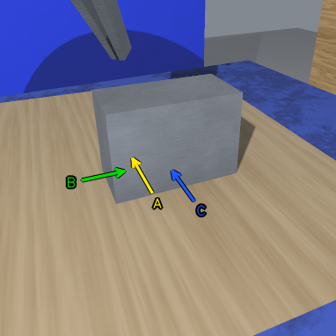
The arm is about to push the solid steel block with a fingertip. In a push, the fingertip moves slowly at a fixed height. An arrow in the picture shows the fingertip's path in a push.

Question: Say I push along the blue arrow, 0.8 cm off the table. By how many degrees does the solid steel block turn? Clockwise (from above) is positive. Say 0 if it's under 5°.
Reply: 0
